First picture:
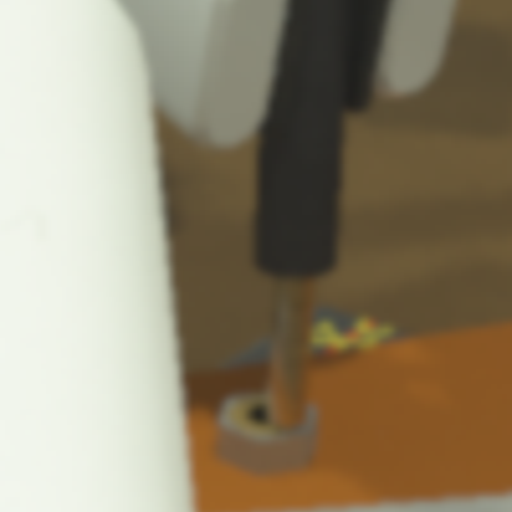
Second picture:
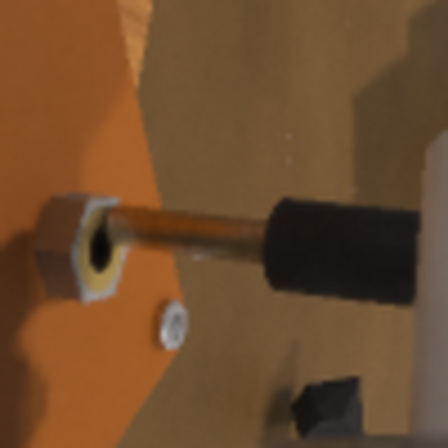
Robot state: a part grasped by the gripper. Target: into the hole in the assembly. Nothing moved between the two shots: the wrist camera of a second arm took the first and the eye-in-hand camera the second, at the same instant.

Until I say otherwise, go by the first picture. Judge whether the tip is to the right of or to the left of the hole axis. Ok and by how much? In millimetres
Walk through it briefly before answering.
Tip at [287, 423], hole at [267, 415]
Gap along the axis ≈ 0.2 mm
Pushed straight in, it lands at [287, 424]
Its miss has a component of 19.5 px to the right
Scale that way ≈ 9.77 px/mm
Offset = 19.5 / 9.77 = 2.0 mm
Answer: 2.0 mm right
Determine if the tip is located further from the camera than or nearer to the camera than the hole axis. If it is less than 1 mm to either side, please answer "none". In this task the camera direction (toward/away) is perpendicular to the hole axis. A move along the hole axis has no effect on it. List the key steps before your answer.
The first picture: tip at [287, 423], hole at [267, 415]
The second picture: tip at [111, 224], hole at [101, 249]
Let g be the gap along the axis, d the offset away from the first picture's camera, and s the offset to the right in the first picture
s ≈ 2.0 mm
In the first picture it looks -0.7 mm out along the axis: 0.88 g + 0.48 d = -0.7
In the second picture it looks 0.7 mm out along the axis: 0.86 g - 0.48 d - 0.15 s = 0.7
Solving: g = 0.2 mm, d = -1.8 mm
Answer: Nearer
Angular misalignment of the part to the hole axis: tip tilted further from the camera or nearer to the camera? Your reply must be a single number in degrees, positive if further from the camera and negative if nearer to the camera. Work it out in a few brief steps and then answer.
Tip at [287, 423]
30 mm back along its center line: [300, 148]
If it were straight, that would be at [297, 151]
The difference has a component of 2.4 px further from the camera
At about 4.24 px/mm, that's 2.4 / 4.24 = 0.6 mm
Its rear end leans asin(0.6 / 30) = 1° that way, so its tip points nearer to the camera
Answer: -1
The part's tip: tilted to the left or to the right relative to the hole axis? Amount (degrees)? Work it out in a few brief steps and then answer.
Tip at [287, 423]
30 mm back along its center line: [300, 148]
If it were straight, that would be at [297, 151]
The difference has a component of 3.4 px to the right
At about 10.3 px/mm, that's 3.4 / 10.3 = 0.3 mm
Its rear end leans asin(0.3 / 30) = 1° that way, so its tip points to the left
Answer: 1° left
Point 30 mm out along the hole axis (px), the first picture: [276, 144]
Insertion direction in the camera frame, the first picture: [0.02, 0.82, 0.57]
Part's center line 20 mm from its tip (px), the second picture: [302, 246]
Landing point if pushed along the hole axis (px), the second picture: [110, 224]
